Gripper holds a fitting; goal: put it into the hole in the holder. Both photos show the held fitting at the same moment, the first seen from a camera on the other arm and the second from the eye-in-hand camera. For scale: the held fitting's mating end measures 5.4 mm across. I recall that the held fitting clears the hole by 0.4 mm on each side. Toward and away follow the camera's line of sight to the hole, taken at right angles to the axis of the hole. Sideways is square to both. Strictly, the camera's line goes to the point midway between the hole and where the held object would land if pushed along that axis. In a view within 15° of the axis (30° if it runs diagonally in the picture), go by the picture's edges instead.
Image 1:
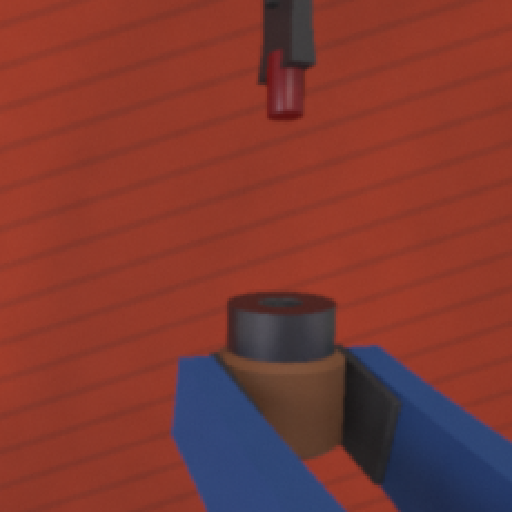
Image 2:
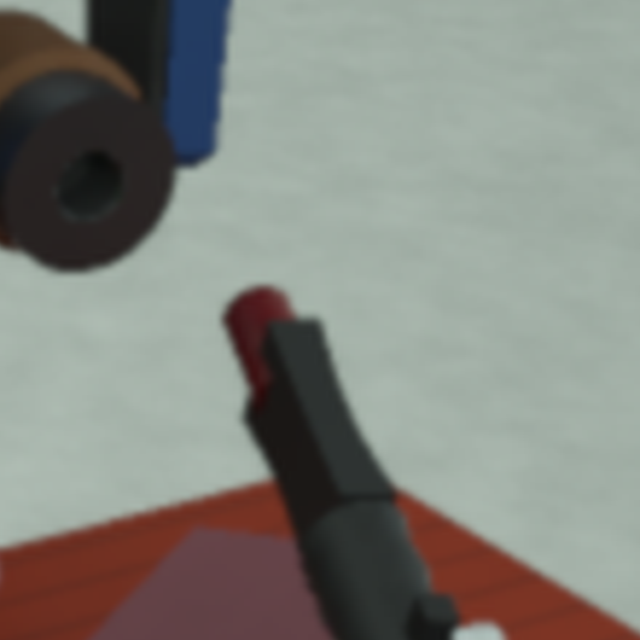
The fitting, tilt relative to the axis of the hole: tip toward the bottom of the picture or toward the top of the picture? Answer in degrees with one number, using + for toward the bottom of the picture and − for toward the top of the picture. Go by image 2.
-20
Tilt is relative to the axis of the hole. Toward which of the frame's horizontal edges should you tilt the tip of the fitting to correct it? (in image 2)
Toward the bottom edge
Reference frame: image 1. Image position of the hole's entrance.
(280, 302)
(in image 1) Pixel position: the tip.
(285, 116)
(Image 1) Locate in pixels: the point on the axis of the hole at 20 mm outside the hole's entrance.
(283, 178)
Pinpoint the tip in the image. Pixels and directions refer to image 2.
(255, 310)
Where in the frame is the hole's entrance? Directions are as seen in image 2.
(91, 185)
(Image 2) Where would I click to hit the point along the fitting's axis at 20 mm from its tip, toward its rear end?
(331, 493)
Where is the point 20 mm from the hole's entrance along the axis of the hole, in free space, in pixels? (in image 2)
(197, 266)
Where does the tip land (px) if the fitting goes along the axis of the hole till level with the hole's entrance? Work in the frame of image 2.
(91, 185)
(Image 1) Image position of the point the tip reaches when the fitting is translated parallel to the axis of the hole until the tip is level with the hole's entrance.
(280, 302)
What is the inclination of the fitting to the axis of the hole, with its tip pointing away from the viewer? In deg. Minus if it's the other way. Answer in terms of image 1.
-21
